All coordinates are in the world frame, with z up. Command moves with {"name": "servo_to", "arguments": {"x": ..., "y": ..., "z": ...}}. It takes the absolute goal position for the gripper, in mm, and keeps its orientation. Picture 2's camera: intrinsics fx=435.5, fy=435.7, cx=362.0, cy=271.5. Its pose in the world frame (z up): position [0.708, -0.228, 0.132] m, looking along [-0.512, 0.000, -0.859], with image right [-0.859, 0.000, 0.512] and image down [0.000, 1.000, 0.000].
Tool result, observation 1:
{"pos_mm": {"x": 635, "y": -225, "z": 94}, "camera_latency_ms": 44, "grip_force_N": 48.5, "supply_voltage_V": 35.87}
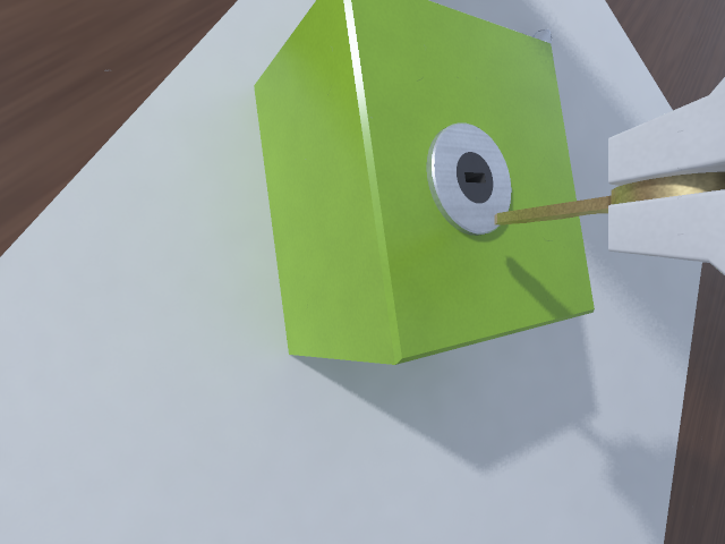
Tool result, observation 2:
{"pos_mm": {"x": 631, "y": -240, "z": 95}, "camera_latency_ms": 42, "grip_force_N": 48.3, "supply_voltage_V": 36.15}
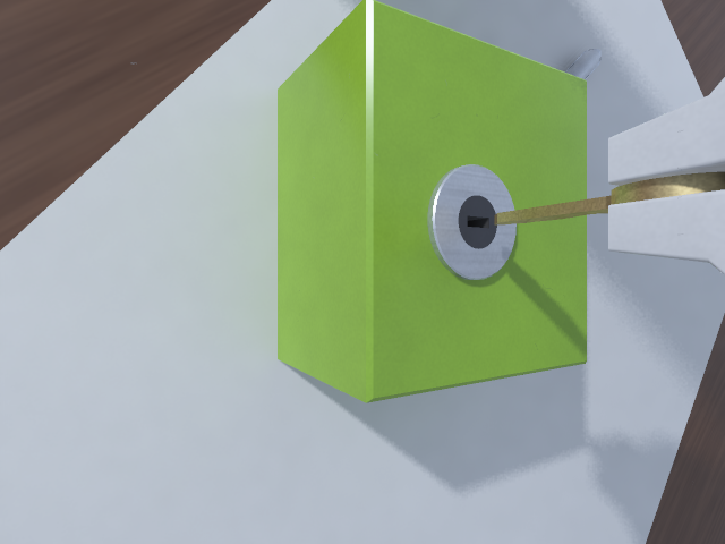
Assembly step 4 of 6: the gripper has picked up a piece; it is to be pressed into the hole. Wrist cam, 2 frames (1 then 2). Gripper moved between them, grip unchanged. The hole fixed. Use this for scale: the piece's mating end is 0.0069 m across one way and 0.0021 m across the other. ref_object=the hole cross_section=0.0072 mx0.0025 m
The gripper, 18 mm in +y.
{"name": "servo_to", "arguments": {"x": 631, "y": -222, "z": 95}}
